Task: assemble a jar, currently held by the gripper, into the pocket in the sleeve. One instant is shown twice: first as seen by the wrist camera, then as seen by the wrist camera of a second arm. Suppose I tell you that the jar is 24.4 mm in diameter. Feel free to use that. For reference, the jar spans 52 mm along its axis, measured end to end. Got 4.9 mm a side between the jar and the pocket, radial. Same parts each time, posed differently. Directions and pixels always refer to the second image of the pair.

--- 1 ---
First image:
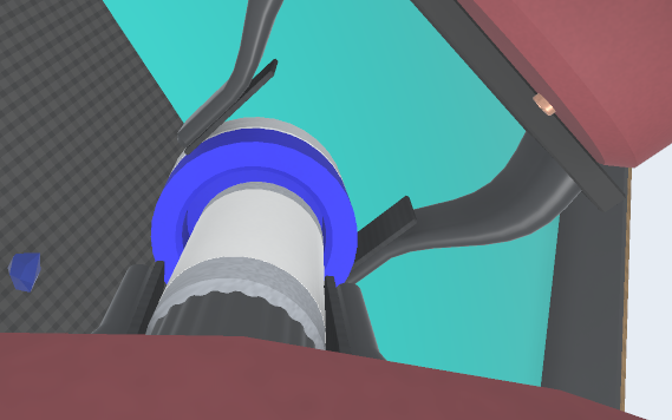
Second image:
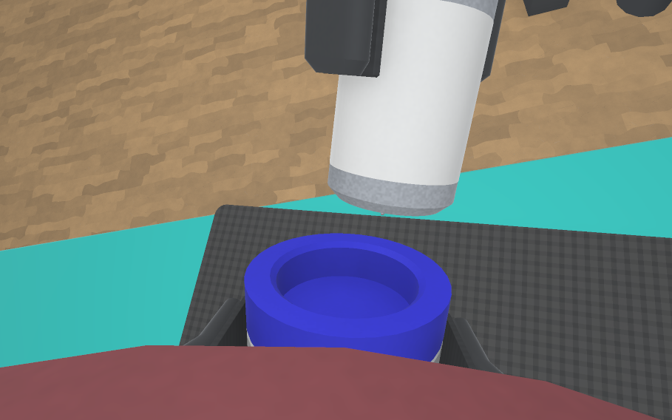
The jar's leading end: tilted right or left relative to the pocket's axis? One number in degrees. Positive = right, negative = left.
-4
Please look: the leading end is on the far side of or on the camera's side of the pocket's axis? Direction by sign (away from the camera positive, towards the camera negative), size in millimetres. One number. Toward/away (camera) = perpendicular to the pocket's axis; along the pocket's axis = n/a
-9
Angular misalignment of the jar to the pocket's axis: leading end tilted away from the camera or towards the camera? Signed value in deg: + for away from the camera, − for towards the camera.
-3
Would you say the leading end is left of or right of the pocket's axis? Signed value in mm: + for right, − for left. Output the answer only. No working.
7
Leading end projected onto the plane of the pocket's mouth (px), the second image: [378, 294]

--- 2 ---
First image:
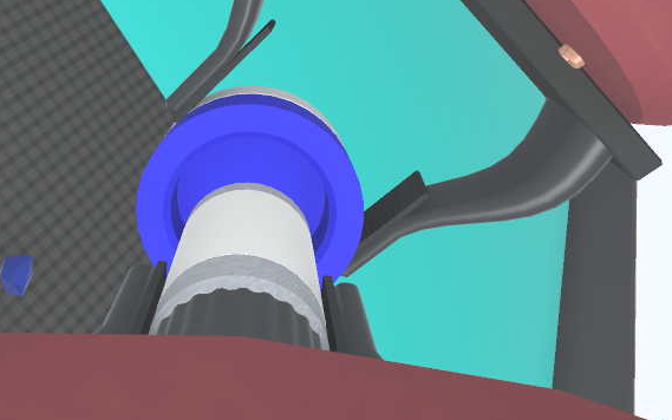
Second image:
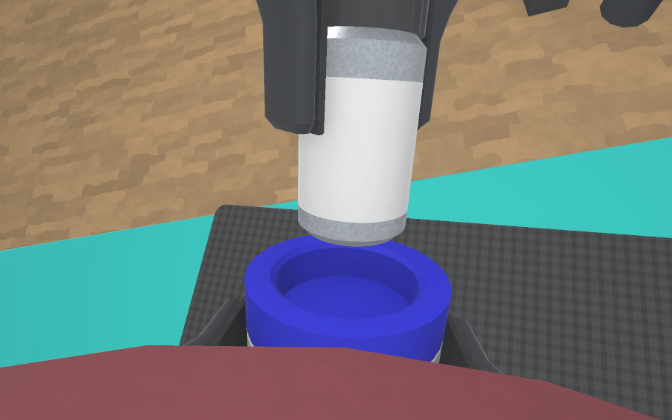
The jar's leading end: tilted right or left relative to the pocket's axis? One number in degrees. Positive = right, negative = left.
0
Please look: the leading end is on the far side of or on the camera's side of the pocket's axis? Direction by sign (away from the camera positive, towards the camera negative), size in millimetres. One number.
0
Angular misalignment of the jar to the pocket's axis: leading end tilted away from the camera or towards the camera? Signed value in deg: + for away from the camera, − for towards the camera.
0
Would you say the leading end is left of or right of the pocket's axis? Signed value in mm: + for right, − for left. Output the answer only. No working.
0
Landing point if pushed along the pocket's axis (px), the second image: [348, 272]

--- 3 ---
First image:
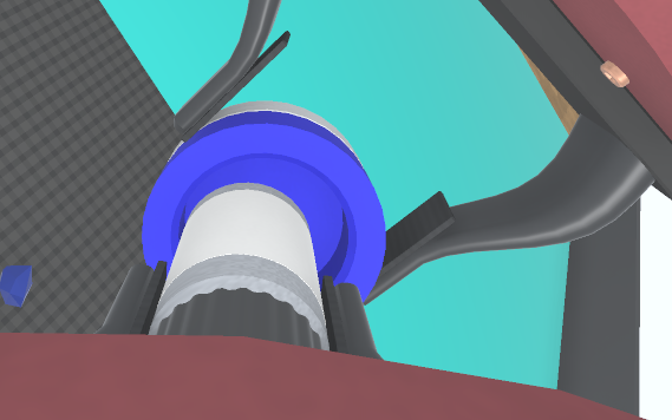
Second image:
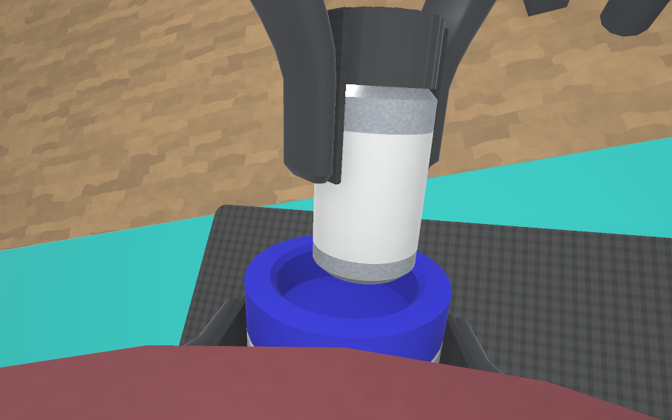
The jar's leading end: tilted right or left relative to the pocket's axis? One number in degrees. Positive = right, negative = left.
0
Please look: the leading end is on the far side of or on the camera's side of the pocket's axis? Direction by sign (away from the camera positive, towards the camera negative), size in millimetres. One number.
1
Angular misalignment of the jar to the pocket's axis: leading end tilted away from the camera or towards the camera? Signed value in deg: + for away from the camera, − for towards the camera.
0
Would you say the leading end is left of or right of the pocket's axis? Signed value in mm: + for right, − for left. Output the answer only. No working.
3
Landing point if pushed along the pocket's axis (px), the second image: [362, 271]

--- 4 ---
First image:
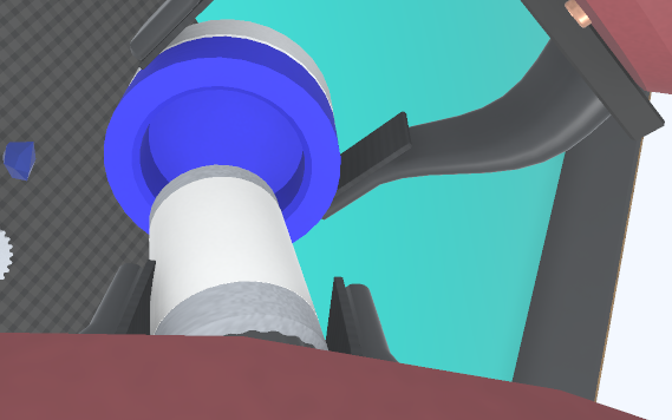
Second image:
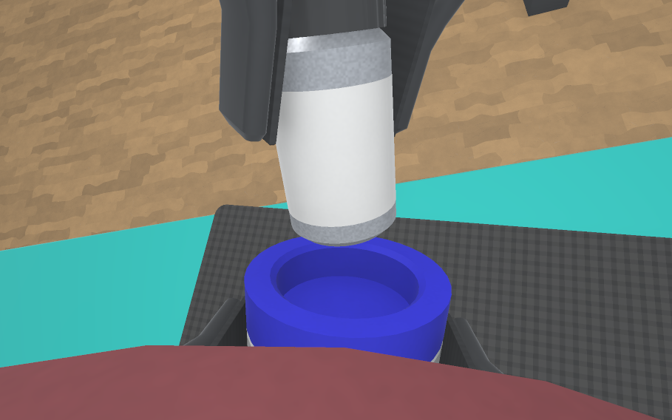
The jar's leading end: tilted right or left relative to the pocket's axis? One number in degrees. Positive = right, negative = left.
8
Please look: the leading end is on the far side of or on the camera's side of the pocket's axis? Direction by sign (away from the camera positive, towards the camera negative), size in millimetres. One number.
2
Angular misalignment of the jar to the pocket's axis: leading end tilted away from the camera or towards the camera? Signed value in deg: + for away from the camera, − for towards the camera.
8
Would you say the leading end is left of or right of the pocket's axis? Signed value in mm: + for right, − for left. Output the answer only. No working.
-2
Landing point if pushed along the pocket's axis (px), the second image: [341, 267]
